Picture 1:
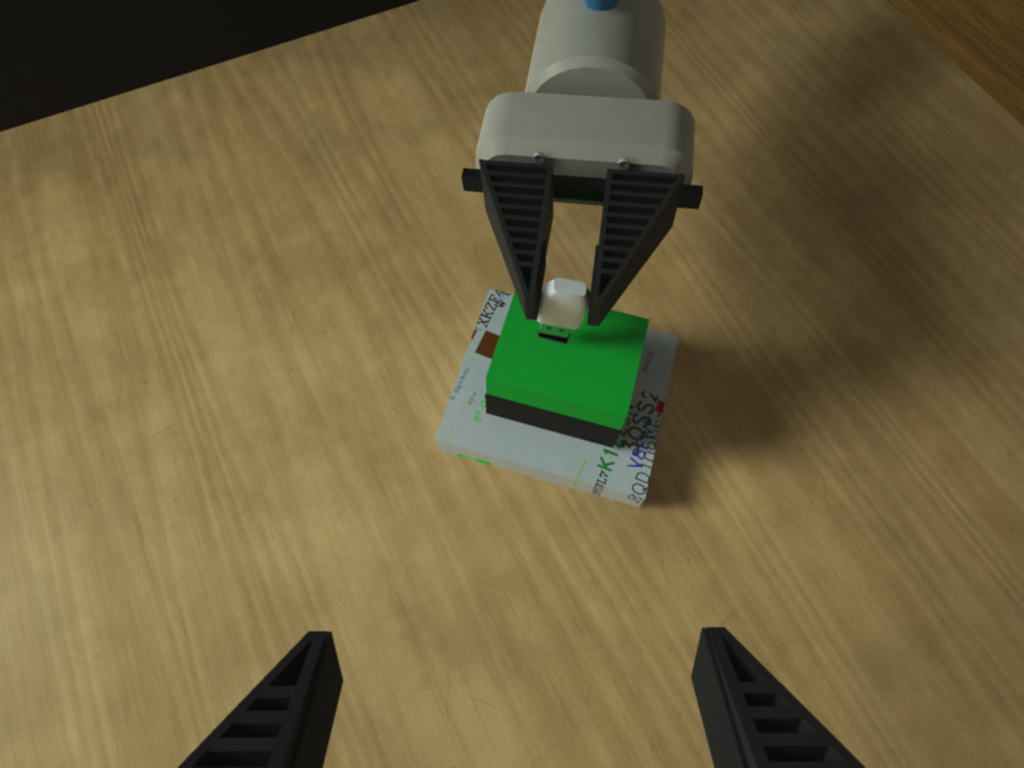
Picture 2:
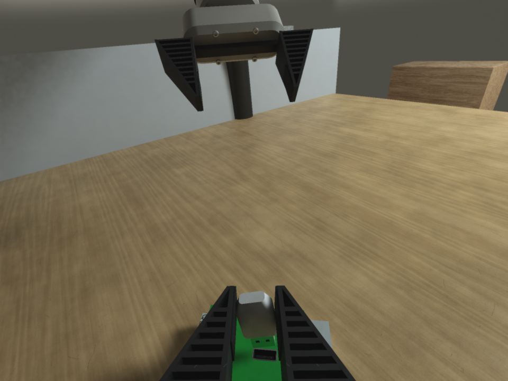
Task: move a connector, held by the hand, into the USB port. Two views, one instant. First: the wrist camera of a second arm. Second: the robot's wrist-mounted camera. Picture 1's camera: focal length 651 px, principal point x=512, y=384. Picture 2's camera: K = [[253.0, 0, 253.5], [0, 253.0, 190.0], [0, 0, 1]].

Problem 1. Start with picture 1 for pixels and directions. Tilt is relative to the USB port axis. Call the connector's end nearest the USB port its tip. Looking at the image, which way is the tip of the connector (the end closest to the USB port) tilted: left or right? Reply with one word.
left
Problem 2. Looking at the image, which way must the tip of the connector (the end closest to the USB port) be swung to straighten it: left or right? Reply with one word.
right
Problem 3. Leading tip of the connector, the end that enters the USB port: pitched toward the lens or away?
Away
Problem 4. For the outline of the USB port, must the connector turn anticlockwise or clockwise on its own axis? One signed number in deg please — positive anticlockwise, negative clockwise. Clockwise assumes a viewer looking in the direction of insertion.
-7
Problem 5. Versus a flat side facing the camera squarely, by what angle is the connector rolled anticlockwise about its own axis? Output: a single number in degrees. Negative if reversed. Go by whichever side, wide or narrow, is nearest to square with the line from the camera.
11
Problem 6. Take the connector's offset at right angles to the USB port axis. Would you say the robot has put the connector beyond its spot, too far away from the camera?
No
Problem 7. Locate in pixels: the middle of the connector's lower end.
x=553, y=330
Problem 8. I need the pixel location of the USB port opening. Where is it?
x=553, y=335
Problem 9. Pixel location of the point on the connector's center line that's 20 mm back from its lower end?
x=562, y=308
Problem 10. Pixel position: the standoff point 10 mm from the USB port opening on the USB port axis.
x=555, y=323
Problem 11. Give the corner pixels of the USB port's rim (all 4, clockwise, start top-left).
x=541, y=326, x=568, y=333, x=566, y=343, x=538, y=336
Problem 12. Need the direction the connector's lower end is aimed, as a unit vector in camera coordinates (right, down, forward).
[-0.10, 0.36, 0.93]
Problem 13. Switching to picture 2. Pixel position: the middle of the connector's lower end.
x=264, y=343
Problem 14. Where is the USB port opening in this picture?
x=264, y=354
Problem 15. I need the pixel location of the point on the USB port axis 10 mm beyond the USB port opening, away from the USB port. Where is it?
x=263, y=344
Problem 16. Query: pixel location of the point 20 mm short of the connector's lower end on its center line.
x=257, y=319
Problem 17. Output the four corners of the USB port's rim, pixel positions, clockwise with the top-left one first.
x=254, y=349, x=276, y=350, x=275, y=360, x=253, y=358
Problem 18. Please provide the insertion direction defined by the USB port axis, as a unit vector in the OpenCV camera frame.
[0.09, 0.86, 0.50]
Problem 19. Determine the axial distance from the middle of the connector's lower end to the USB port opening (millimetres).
7.4
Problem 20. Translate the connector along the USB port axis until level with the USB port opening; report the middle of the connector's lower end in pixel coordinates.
x=265, y=350
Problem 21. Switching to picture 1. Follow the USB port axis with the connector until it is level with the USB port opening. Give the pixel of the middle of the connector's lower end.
x=552, y=339
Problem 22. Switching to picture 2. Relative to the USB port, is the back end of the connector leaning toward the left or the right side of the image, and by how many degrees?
Toward the left side, 5 degrees
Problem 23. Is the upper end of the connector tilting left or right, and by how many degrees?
Left, 5 degrees
